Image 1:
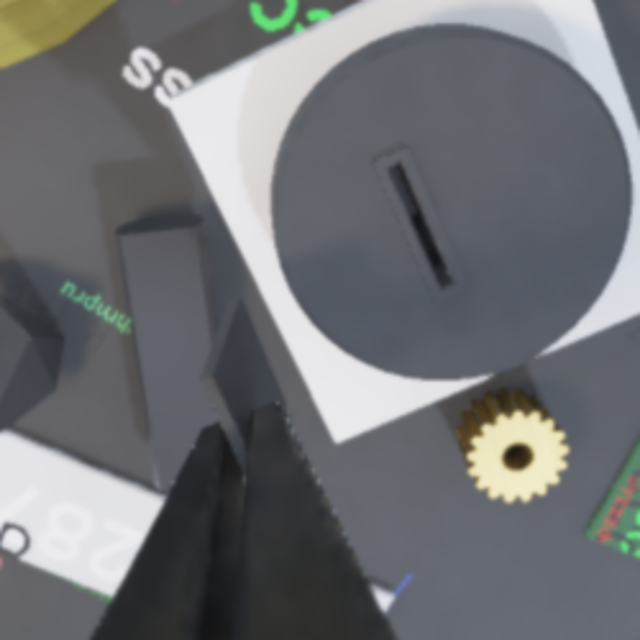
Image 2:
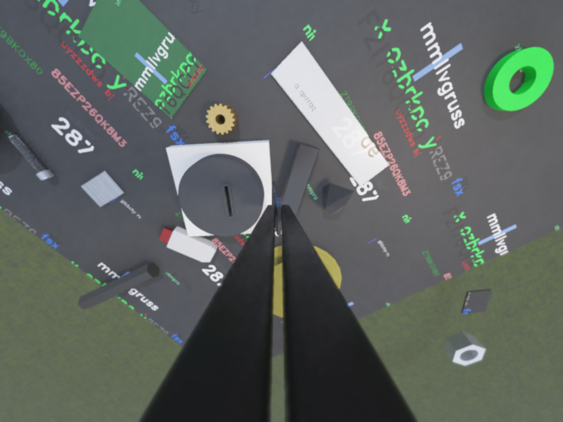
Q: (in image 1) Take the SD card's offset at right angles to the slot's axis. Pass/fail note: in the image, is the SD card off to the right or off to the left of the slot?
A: Off to the left
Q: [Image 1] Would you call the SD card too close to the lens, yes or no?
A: No
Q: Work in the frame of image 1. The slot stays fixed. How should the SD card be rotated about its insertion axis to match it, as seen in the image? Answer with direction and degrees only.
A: counterclockwise 3.6 degrees
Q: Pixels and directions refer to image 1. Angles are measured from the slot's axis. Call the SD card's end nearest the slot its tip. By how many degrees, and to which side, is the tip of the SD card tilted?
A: 7.5° to the right
